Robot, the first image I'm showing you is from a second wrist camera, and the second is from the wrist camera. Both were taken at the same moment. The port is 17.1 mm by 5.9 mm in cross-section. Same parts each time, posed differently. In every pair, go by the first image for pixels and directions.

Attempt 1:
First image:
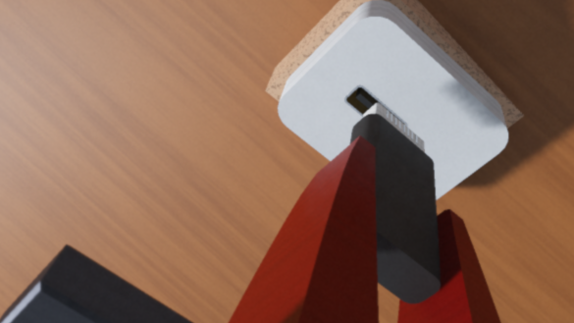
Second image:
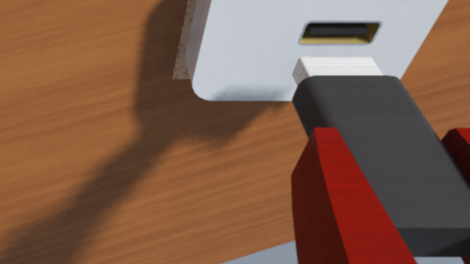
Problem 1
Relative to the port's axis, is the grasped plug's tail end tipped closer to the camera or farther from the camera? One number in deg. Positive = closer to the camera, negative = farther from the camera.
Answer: 0

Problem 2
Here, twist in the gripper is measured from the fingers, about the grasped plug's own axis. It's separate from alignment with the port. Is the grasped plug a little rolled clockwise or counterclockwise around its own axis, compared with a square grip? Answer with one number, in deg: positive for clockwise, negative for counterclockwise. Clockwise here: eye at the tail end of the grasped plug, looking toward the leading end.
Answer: 0

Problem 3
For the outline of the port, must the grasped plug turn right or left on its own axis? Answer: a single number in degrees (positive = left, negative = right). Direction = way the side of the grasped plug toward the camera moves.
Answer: 0
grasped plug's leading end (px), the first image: [394, 128]
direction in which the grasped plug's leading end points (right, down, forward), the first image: [0.08, -0.52, 0.85]

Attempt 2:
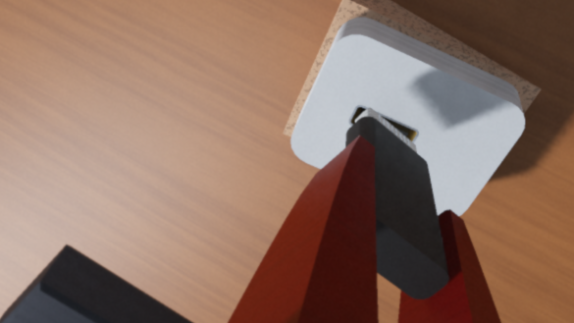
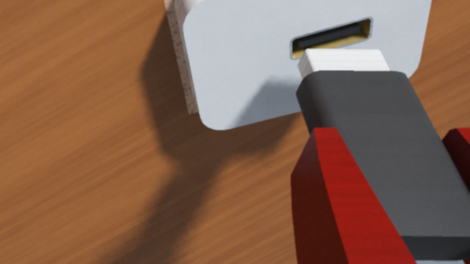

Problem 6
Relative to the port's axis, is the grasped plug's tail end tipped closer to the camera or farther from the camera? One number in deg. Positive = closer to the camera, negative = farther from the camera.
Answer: 4

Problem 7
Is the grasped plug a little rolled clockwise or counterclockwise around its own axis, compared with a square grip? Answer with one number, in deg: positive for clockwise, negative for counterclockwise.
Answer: 0

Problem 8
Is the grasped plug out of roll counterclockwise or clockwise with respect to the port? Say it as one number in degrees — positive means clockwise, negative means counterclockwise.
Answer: 19
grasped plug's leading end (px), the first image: [385, 133]
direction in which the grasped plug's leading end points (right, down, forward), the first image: [0.01, -0.47, 0.88]

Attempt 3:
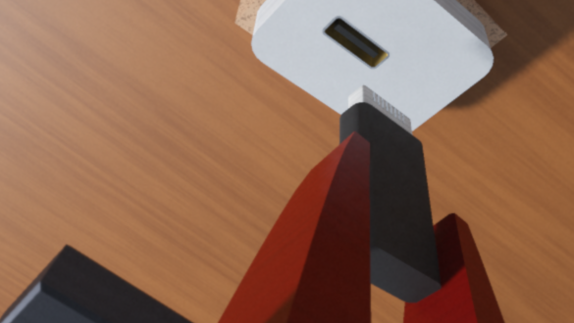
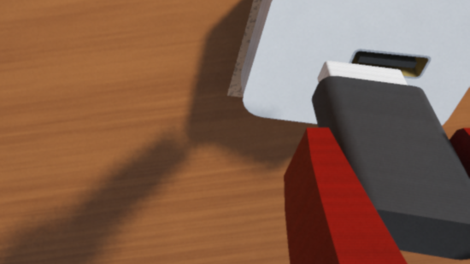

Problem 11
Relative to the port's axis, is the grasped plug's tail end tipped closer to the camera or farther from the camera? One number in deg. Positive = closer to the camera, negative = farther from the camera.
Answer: 0

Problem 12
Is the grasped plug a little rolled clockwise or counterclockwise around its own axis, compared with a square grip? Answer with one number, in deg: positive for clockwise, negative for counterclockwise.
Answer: 2

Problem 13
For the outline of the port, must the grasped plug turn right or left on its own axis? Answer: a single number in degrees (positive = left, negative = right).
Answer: 2
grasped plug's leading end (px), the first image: [380, 108]
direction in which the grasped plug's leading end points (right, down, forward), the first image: [-0.01, -0.67, 0.74]

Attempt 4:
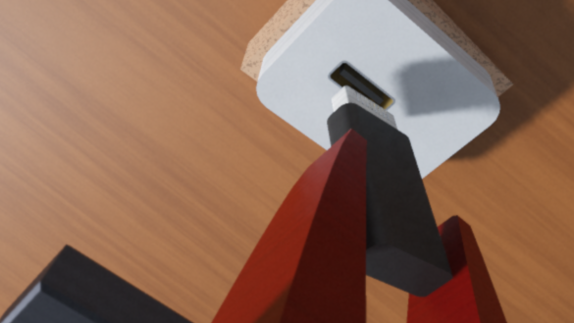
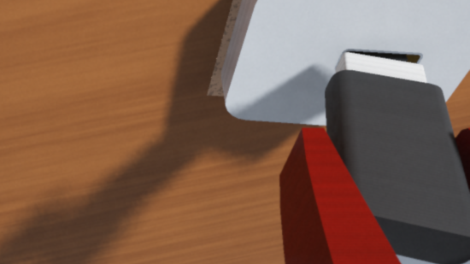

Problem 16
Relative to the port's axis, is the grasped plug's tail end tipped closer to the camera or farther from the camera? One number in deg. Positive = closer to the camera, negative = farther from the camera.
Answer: -7

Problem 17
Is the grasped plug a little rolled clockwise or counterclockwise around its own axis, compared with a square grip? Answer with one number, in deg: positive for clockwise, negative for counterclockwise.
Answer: 0

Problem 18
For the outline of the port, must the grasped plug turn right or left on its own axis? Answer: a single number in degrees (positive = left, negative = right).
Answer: 0
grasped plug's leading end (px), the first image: [363, 107]
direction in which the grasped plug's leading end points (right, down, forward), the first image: [-0.15, -0.66, 0.74]

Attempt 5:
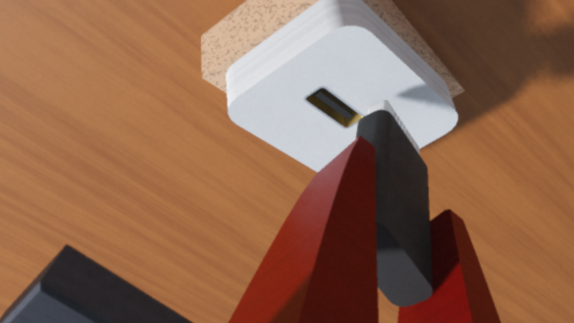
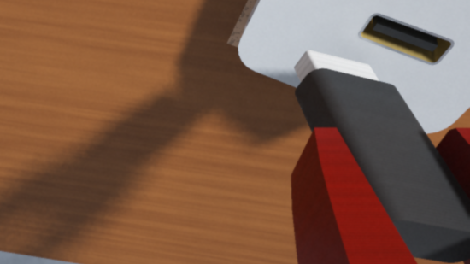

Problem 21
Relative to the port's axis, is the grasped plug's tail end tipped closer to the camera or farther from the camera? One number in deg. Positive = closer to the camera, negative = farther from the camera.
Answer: 22

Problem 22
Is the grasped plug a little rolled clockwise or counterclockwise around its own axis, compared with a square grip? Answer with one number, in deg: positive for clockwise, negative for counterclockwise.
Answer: 15

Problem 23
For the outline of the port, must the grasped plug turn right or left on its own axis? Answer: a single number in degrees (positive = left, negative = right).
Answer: 5
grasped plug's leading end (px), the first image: [394, 128]
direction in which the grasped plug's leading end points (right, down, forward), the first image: [0.08, -0.52, 0.85]
